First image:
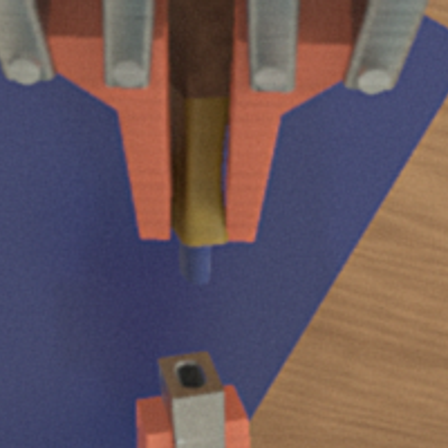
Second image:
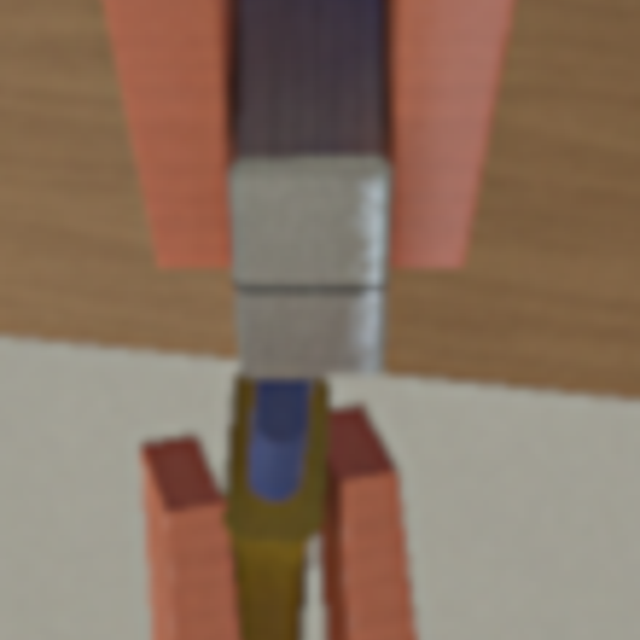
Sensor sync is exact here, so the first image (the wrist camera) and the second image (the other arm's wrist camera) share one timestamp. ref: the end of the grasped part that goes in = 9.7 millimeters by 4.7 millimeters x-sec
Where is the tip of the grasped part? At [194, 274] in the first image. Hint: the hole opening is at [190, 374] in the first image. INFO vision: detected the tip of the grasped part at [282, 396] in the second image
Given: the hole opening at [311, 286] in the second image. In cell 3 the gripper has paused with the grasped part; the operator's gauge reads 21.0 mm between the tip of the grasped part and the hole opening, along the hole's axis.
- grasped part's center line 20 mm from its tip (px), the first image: [196, 174]
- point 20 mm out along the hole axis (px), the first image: [185, 289]
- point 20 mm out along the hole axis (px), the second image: [312, 426]
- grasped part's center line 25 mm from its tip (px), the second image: [268, 529]
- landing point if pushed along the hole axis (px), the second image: [278, 247]
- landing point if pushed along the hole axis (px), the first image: [198, 363]

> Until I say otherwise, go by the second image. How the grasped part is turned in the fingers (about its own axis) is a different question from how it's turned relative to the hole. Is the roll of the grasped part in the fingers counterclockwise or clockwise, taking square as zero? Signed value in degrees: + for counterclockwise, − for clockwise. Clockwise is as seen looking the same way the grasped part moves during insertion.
17

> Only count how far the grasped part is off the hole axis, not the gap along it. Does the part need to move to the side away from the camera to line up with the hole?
No

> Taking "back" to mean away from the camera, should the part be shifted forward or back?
forward

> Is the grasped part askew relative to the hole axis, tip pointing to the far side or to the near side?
near side

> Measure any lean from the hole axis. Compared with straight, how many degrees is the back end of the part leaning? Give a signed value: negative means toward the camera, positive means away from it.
+3°
